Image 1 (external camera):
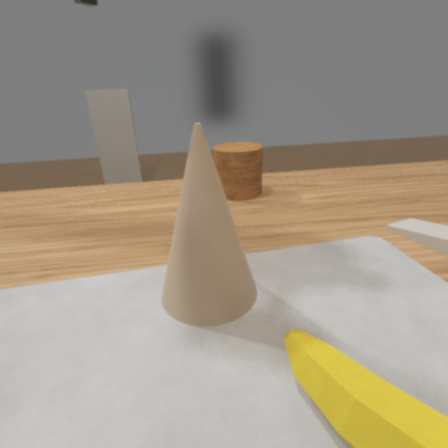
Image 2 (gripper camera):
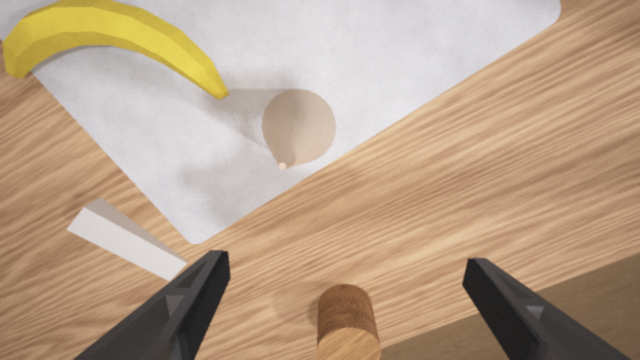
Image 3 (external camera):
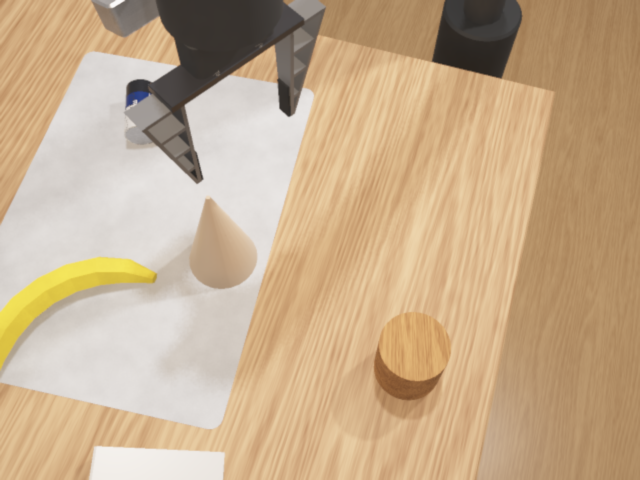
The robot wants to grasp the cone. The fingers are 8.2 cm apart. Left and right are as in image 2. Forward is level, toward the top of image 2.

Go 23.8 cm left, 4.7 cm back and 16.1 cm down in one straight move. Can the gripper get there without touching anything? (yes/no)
yes
